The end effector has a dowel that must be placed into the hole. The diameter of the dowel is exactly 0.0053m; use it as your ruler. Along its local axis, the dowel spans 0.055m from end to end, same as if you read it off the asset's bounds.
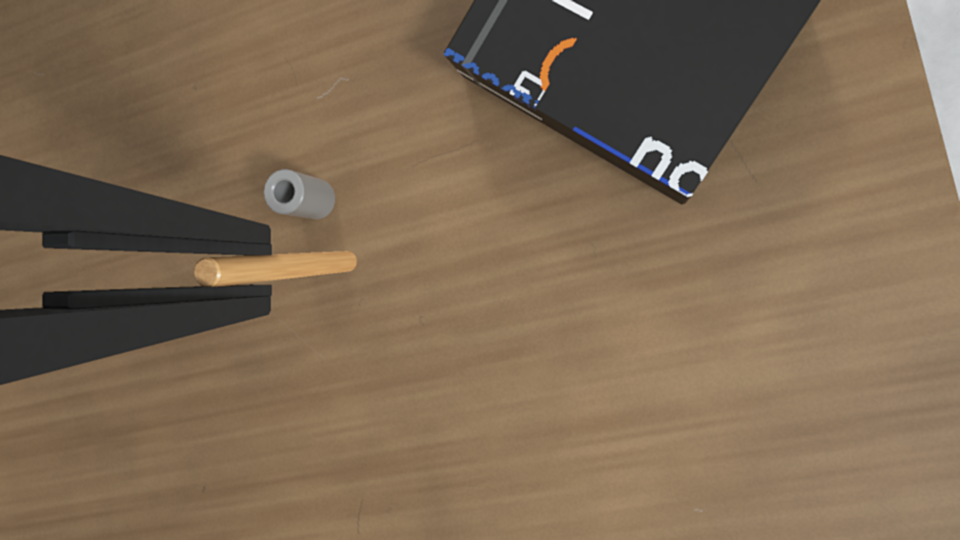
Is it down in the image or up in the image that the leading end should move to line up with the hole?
Up
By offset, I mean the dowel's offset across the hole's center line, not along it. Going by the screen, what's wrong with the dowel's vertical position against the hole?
It's low
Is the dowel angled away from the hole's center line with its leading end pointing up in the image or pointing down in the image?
Up
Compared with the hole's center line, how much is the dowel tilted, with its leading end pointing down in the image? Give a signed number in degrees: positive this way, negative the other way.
-3
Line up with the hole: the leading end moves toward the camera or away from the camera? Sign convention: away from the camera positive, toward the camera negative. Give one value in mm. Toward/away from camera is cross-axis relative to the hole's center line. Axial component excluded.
27.0
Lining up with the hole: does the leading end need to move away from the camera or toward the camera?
Away
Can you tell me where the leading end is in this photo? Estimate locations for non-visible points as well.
[348, 261]
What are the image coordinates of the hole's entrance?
[283, 191]
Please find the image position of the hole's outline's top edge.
[284, 179]
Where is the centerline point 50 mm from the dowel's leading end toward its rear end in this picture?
[223, 271]
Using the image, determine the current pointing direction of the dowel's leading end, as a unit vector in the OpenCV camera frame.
[0.24, -0.05, 0.97]
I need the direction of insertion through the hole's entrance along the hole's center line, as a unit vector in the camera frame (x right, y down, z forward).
[0.24, 0.00, 0.97]
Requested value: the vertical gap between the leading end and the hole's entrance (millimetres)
8.8 mm
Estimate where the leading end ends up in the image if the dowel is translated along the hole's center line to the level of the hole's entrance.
[362, 261]
